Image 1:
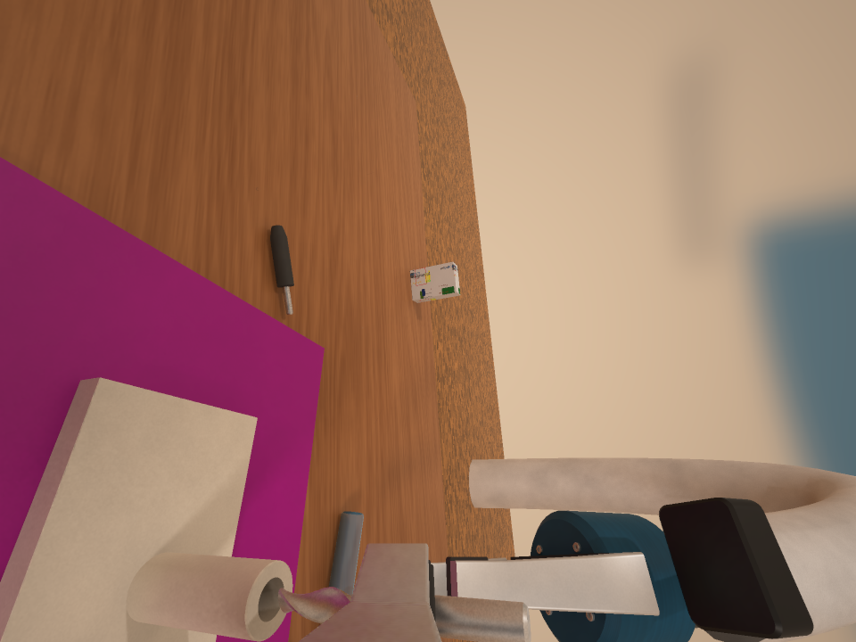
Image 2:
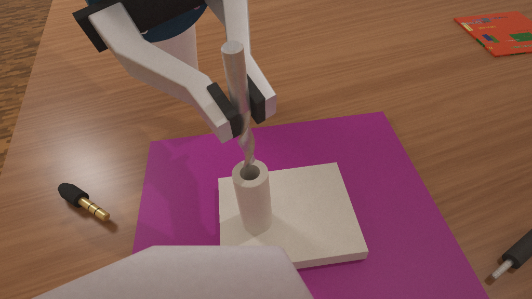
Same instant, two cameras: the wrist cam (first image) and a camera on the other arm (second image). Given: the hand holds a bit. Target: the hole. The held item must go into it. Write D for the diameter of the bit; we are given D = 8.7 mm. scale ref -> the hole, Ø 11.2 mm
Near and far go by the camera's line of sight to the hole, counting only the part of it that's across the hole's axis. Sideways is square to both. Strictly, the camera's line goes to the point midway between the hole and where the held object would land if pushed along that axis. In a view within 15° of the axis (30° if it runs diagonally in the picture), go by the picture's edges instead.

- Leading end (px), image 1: [283, 600]
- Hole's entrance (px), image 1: [271, 599]
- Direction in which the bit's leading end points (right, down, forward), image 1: [-0.95, 0.13, 0.29]
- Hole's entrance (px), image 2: [249, 172]
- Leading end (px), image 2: [249, 162]
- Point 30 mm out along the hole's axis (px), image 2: [243, 133]
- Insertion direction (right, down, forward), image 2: [0.06, 0.68, 0.73]
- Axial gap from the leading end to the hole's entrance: 6.1 mm
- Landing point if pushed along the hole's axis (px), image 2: [250, 169]
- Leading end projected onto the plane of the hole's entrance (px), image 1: [267, 598]

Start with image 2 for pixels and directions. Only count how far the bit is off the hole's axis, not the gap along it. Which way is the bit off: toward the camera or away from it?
Away from the camera, 1.9 mm.

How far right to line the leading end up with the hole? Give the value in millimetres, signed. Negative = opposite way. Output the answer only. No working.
-0.5

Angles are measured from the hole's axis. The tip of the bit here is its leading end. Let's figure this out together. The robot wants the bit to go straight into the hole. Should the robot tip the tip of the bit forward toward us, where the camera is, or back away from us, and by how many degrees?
Forward toward us, 2 degrees.

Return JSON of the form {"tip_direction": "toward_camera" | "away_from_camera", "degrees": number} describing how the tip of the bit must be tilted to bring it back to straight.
{"tip_direction": "toward_camera", "degrees": 2}

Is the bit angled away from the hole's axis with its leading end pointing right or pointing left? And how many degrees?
0°
